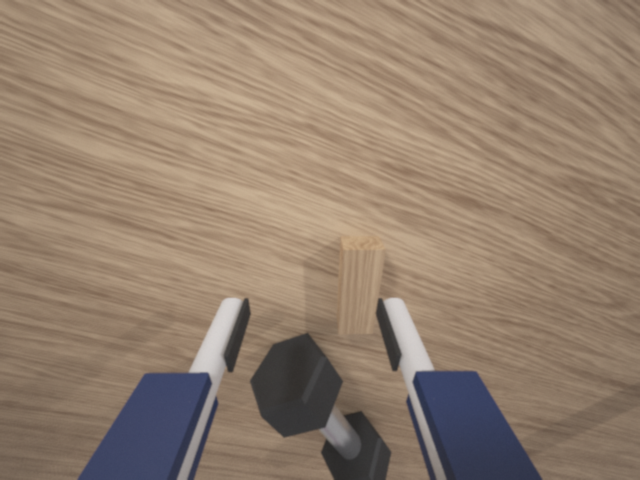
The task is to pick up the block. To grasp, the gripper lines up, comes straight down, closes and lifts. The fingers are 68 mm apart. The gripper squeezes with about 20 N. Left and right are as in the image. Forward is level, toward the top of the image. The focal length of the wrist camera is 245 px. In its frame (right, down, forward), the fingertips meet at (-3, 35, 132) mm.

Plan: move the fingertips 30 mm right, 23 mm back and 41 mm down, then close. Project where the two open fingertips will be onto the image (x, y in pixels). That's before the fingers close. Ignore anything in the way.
(308, 289) and (401, 289)

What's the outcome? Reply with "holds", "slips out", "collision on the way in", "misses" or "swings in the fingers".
holds
